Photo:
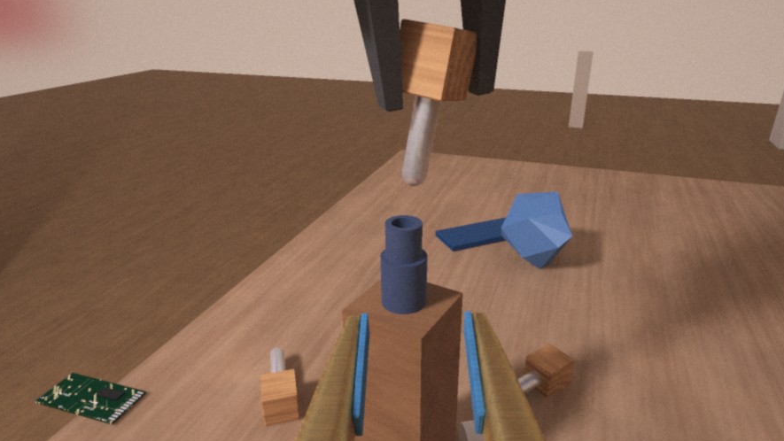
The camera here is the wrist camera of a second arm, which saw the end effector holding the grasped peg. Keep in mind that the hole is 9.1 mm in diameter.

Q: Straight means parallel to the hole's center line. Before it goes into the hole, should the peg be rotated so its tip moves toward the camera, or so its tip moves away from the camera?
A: It should be rotated so its tip moves away from the camera.
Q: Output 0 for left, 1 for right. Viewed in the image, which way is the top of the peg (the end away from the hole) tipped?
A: 1
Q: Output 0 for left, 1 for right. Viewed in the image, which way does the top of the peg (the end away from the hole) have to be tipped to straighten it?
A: 0
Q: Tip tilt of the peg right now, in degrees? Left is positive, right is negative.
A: +10.0°
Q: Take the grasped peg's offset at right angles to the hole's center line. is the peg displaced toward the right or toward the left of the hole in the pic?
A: toward the right
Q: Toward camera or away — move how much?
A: 7 mm away from the camera.
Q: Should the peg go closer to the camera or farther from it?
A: Farther
